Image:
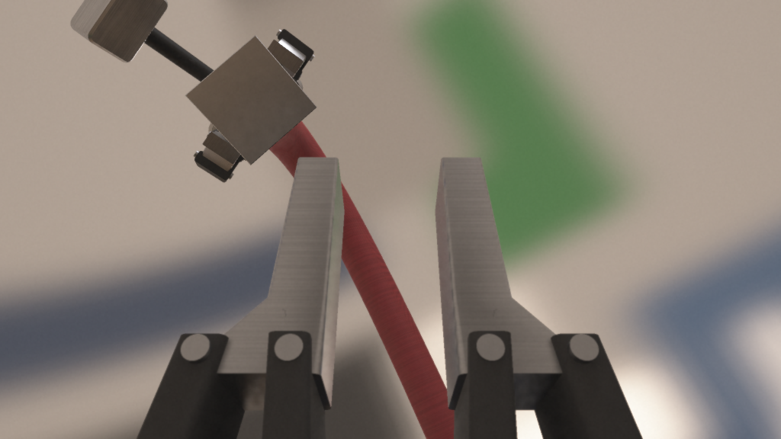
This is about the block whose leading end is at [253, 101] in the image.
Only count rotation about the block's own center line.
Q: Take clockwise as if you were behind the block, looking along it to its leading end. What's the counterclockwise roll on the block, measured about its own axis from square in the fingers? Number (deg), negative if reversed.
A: 14
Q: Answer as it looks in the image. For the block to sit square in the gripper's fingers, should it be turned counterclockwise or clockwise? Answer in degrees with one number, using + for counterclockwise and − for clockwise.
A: 14
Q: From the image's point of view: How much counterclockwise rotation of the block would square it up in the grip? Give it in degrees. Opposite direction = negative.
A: 14
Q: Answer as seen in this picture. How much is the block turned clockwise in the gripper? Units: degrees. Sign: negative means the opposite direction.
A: 14
